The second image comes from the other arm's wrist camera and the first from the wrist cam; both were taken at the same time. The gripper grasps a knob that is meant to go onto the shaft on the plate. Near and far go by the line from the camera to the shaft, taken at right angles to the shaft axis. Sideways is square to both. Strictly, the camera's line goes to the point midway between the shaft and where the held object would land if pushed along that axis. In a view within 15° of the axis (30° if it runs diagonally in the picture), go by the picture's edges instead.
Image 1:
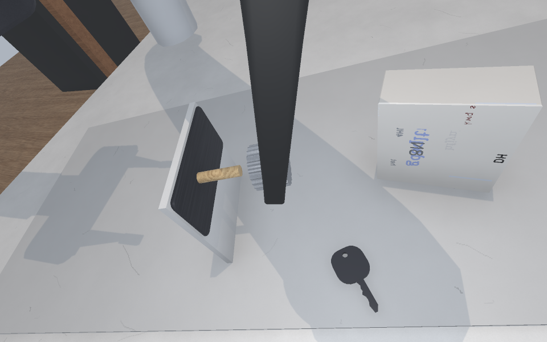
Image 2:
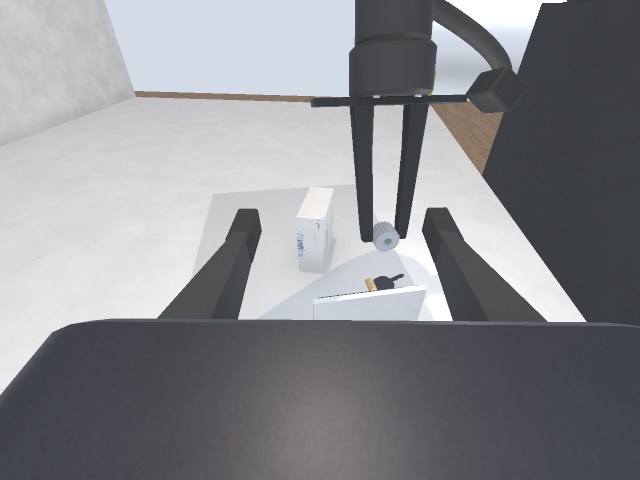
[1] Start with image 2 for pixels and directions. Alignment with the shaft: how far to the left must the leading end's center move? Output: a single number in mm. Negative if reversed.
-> 31.3
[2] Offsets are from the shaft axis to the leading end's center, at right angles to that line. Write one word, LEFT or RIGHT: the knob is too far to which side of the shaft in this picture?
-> RIGHT
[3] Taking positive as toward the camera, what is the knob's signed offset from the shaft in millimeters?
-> +14.4 mm
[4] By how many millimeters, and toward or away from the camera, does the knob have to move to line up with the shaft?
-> 14.4 mm away from the camera.
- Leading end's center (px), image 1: (254, 168)
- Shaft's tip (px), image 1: (240, 170)
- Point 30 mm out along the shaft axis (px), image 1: (283, 162)
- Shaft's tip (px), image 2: (368, 280)
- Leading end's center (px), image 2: (387, 242)
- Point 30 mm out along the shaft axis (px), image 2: (359, 259)
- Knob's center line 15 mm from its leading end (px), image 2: (382, 232)
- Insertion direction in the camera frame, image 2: [0.17, 0.59, -0.79]
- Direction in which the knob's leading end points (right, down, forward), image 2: [0.18, 0.59, -0.79]
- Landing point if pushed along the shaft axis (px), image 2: (395, 255)
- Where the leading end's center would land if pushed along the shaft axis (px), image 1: (218, 174)
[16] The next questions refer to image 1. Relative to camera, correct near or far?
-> Far
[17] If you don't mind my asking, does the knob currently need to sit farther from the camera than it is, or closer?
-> farther
